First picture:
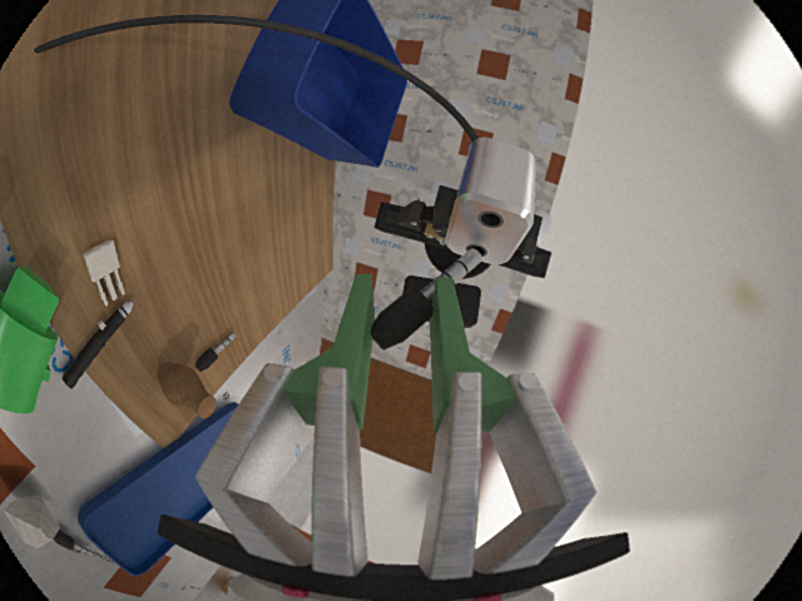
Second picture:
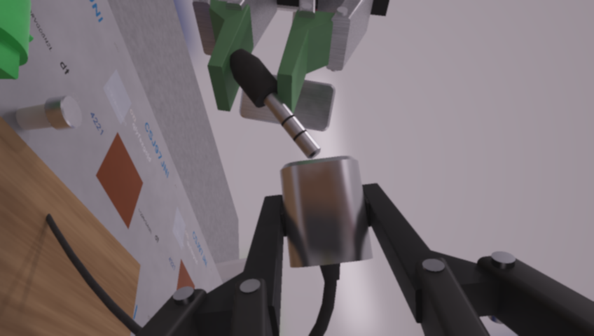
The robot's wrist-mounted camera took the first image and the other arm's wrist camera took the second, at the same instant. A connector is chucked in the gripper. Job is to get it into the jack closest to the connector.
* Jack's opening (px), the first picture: (476, 250)
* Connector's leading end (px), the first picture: (477, 254)
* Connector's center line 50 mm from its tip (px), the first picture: (379, 337)
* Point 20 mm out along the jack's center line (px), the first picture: (466, 293)
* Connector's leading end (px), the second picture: (315, 155)
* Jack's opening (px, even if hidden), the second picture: (316, 162)
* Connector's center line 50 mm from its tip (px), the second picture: (239, 59)
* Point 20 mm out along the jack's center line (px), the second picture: (310, 110)
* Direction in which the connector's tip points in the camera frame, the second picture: [0.60, 0.78, -0.18]
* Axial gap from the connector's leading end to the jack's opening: 0.35 cm
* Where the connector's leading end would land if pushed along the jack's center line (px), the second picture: (316, 164)
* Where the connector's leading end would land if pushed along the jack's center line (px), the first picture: (478, 246)
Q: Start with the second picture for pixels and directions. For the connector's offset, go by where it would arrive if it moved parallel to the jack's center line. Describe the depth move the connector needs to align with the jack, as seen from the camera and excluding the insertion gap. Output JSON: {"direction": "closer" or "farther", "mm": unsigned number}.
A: {"direction": "closer", "mm": 3.2}
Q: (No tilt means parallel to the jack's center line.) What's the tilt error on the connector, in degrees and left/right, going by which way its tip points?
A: 31° right
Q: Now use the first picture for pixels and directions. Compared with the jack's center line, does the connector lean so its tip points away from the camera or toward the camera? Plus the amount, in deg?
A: Away, 5°
